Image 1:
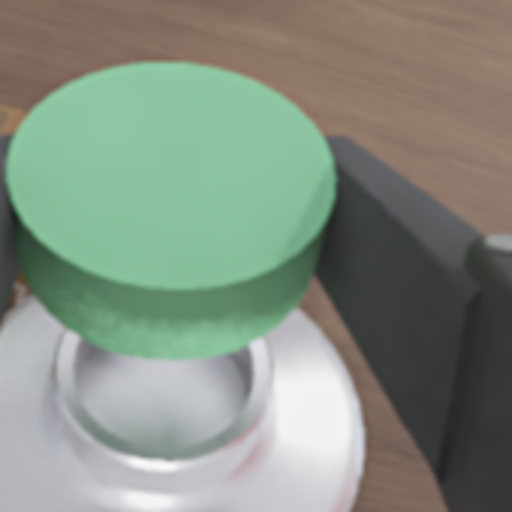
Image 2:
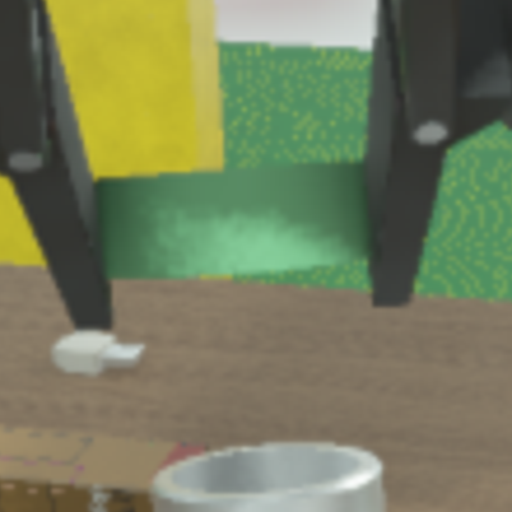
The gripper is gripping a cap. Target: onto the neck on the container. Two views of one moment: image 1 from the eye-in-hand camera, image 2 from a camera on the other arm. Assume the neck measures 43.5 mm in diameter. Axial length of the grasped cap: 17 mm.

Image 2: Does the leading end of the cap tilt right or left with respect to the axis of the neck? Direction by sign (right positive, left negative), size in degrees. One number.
-0.1
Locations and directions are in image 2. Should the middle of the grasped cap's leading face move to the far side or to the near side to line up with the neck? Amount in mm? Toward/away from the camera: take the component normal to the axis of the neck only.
2 mm to the near side
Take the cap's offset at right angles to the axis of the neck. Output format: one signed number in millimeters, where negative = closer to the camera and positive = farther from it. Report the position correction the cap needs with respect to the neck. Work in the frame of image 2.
-2
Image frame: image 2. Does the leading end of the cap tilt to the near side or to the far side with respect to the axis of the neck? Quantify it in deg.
2.8° to the near side
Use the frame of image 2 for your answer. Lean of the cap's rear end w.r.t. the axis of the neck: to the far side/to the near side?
far side
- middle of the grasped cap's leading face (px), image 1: [167, 236]
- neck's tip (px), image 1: [164, 365]
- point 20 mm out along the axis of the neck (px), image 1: [169, 307]
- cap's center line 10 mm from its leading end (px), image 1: [170, 192]
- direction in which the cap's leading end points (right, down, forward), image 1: [0.00, 0.69, 0.72]
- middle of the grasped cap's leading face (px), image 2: [239, 266]
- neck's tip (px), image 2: [265, 469]
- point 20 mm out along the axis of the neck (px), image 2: [255, 362]
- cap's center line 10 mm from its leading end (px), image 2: [233, 209]
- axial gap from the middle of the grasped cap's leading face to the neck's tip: 37 mm
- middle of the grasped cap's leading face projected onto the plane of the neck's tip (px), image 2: [260, 467]
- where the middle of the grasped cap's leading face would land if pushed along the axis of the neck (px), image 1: [158, 355]
